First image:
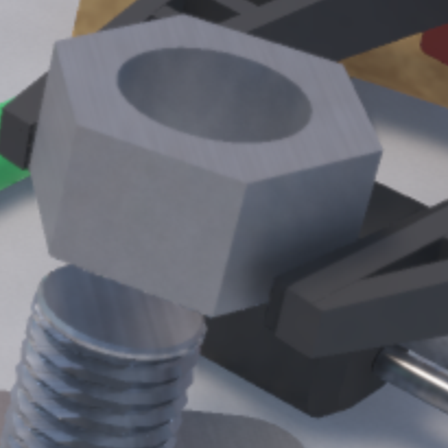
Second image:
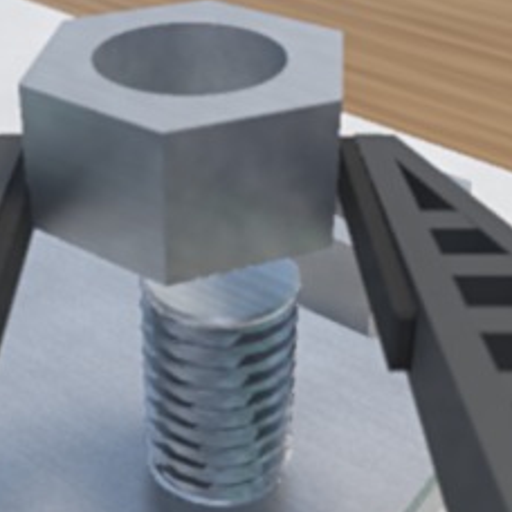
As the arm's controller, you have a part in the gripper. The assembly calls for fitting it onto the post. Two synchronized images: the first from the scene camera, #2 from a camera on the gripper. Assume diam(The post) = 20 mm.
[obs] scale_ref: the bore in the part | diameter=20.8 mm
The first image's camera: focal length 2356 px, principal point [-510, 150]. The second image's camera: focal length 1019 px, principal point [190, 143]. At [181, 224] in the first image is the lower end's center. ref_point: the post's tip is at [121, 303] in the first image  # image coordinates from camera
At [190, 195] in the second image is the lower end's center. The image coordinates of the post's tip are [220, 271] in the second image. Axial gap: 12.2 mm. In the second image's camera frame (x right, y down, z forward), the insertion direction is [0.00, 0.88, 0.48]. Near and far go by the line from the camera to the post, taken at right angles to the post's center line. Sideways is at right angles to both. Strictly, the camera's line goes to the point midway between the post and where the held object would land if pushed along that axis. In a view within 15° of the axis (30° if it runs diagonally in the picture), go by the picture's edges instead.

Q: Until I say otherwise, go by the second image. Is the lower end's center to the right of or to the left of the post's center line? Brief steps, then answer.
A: Lower end at [190, 195], post at [220, 271]
Gap along the axis ≈ 12.2 mm
Pushed straight on, it lands at [190, 282]
Its miss has a component of 30.0 px left
Scale that way ≈ 8.35 px/mm
Offset = 30.0 / 8.35 = 3.6 mm
Answer: left
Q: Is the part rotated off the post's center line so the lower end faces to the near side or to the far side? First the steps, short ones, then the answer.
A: If it were straight, the part would be seen about 58° from end-on
It's seen about 60° from end-on
Its top leans 60 - 58 = 2° to the far side, so its lower end points to the near side
Answer: near side
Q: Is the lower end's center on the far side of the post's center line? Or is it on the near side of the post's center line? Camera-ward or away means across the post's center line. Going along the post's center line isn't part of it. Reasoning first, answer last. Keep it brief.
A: The second image: lower end at [190, 195], post at [220, 271]
The first image: lower end at [181, 224], post at [121, 303]
Let g be the gap along the axis, d the offset away from the second image's camera, and s the offset to the right in the second image
s ≈ -3.6 mm
In the second image it looks 8.5 mm out along the axis: 0.81 g + 0.59 d + 0.01 s = 8.5
In the first image it looks 10.3 mm out along the axis: 0.86 g - 0.41 d + 0.31 s = 10.3
Solving: g = 12.2 mm, d = -2.3 mm
Answer: near side
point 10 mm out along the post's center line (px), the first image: [139, 230]
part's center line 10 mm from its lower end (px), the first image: [200, 148]
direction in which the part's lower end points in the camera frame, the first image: [-0.05, 0.85, 0.52]
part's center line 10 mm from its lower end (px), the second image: [189, 115]
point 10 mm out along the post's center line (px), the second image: [221, 201]
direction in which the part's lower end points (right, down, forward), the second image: [0.00, 0.89, 0.45]
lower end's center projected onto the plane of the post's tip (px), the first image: [158, 314]
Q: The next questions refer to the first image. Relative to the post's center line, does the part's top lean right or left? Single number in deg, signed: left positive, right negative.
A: 1
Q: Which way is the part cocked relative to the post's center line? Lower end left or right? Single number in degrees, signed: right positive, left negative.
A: 1
